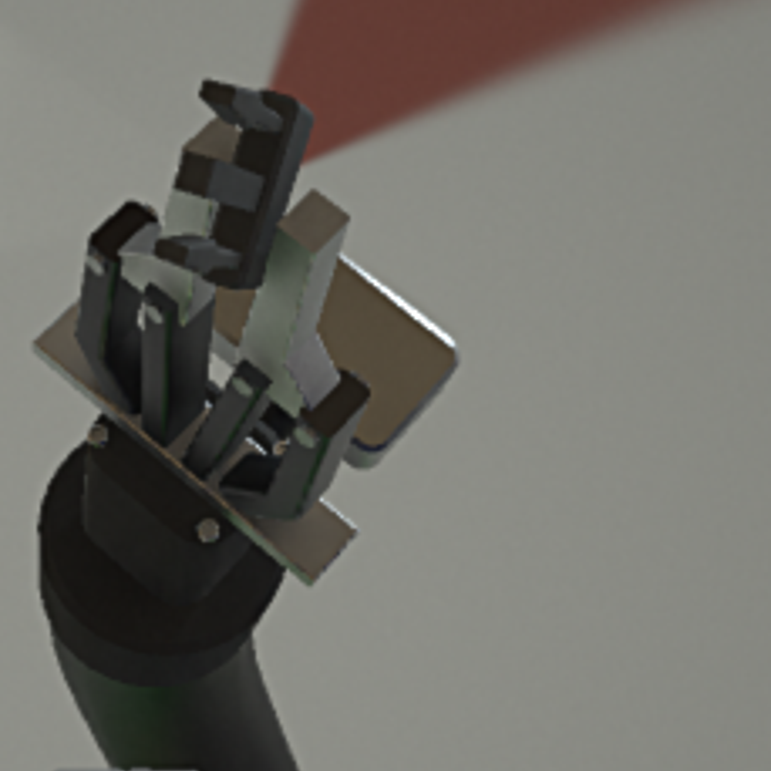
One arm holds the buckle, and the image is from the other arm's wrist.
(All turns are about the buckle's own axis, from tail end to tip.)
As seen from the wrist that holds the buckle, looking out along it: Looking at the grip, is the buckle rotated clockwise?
yes
